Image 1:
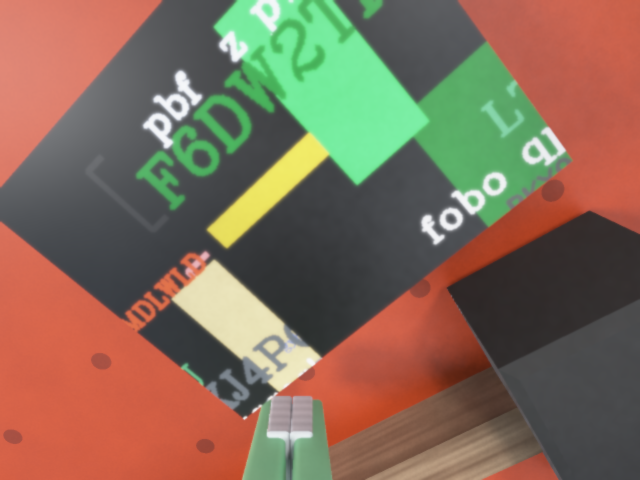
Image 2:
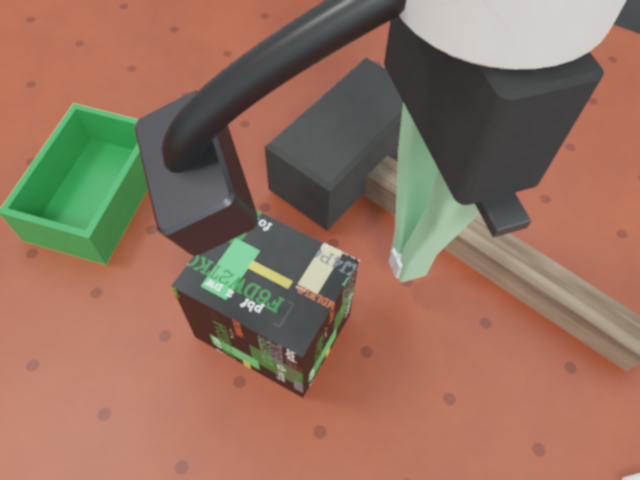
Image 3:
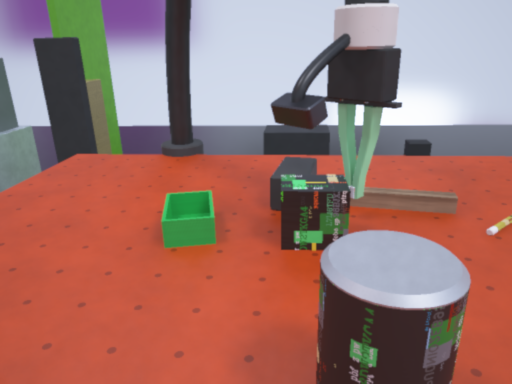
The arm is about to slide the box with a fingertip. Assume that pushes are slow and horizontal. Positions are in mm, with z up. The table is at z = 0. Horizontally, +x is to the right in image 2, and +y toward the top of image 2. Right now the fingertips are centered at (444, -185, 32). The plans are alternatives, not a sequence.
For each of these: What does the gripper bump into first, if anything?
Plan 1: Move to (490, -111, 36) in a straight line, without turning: Nothing
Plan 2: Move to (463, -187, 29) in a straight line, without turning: Nothing
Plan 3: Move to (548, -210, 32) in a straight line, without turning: Nothing
